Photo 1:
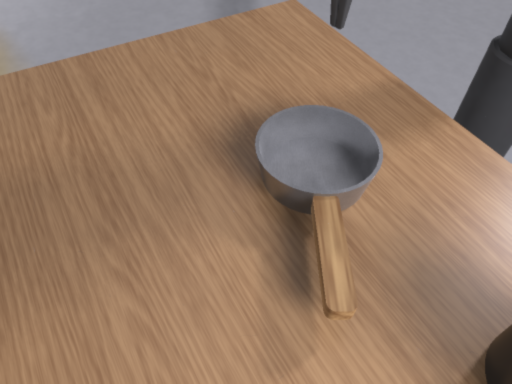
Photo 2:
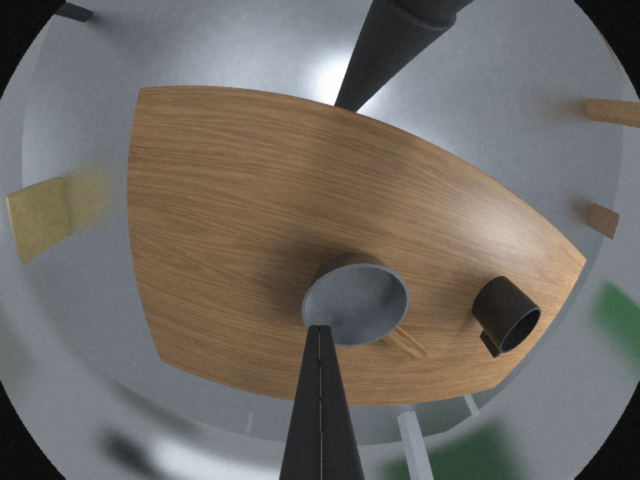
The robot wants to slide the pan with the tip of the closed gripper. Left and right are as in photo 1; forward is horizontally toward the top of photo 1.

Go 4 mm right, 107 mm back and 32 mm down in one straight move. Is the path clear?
Yes
